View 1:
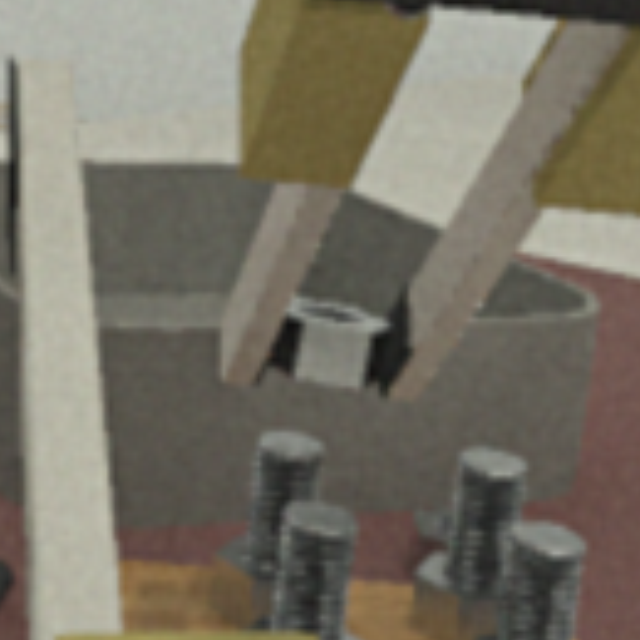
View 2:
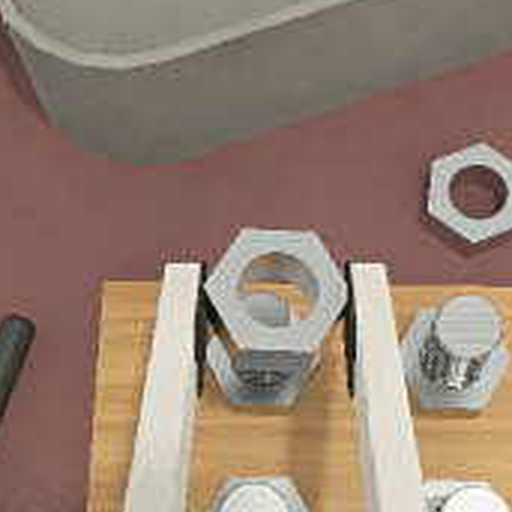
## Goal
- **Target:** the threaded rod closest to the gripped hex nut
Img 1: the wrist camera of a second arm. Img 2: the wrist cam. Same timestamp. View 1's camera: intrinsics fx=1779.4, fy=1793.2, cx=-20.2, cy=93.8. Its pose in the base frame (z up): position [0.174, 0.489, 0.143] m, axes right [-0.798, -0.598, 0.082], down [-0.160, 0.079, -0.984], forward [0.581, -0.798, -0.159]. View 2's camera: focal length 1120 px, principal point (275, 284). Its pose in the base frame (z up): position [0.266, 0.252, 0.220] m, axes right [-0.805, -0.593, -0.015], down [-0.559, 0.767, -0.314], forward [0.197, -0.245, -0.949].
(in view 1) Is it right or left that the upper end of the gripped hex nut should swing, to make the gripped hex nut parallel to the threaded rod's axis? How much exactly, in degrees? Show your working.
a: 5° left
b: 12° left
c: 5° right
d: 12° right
Bottom at (317, 371)
10 mm back along its center line: (328, 314)
If it were straight, that would be at (323, 315)
The difference has a component of 4.5 px right
At about 5.92 px/mm, that's 4.5 / 5.92 = 0.8 mm
Its upper end leans asin(0.8 / 10) = 5° that way, so its bottom points left
=> a
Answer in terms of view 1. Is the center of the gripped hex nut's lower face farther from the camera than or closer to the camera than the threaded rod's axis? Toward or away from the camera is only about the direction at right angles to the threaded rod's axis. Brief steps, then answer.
View 1: bottom at (317, 371), threaded rod at (290, 442)
View 2: bottom at (272, 313), threaded rod at (258, 322)
Let g be the gap along the axis, d the offset away from view 1's camera, and s the offset to the right in view 1
s ≈ 3.1 mm
In view 1 it looks 12.7 mm out along the axis: 0.95 g + 0.33 d = 12.7
In view 2 it looks 1.1 mm out along the axis: 0.28 g + 0.91 d - 0.29 s = 1.1
Solving: g = 14.1 mm, d = -2.1 mm
=> Closer
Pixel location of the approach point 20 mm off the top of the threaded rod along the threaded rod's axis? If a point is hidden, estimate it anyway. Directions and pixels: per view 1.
(303, 332)
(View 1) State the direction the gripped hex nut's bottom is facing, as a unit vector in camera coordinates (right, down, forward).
[-0.17, 0.98, 0.09]
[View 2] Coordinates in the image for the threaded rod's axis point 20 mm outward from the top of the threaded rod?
(255, 285)
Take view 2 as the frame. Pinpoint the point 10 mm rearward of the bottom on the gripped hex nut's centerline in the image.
(277, 289)
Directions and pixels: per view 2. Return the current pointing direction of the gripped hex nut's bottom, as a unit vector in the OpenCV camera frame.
[-0.08, 0.38, 0.92]
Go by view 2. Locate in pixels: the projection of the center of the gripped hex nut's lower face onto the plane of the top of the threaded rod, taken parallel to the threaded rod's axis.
(274, 337)
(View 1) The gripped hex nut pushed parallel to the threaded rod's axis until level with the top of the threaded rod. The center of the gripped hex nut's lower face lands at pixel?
(308, 449)
